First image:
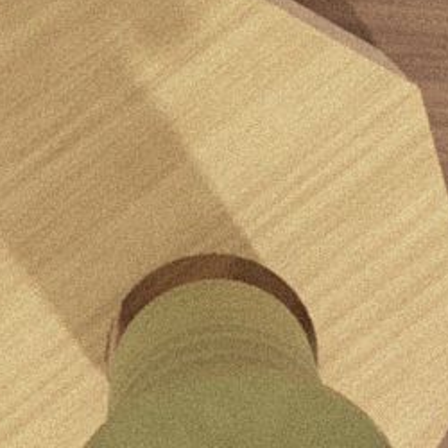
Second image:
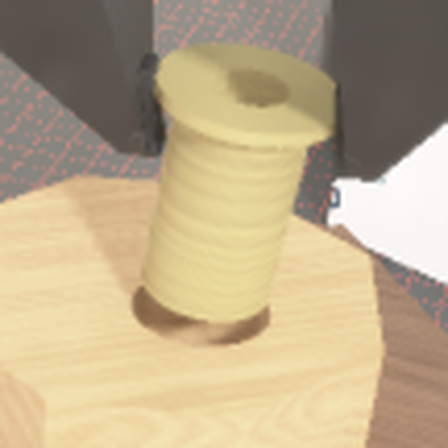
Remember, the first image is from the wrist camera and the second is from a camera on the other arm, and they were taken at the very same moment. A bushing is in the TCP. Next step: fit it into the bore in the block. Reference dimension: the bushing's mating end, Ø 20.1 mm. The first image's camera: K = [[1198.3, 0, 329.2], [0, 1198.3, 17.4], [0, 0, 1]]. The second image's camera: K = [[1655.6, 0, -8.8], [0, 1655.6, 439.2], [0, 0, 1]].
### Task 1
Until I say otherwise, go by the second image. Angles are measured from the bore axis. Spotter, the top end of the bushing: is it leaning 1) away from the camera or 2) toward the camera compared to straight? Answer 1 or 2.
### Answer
2

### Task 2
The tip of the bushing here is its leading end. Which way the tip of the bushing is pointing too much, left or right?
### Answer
It points too much to the left.

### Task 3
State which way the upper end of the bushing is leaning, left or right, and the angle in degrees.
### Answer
Right, 5.0 degrees
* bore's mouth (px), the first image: (212, 357)
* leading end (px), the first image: (213, 378)
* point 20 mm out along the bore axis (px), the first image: (201, 438)
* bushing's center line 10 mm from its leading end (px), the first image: (218, 420)
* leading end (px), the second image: (205, 283)
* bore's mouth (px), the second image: (200, 308)
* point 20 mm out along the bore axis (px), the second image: (214, 194)
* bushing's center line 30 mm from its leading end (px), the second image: (245, 110)
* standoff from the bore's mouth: 4.9 mm
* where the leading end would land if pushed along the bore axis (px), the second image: (202, 310)
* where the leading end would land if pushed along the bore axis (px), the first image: (215, 361)

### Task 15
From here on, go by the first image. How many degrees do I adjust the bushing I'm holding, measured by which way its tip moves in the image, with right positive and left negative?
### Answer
5.6°

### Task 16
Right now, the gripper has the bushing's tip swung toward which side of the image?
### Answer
Left

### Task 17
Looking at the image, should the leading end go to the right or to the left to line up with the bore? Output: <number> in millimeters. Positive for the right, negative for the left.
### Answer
-0.4
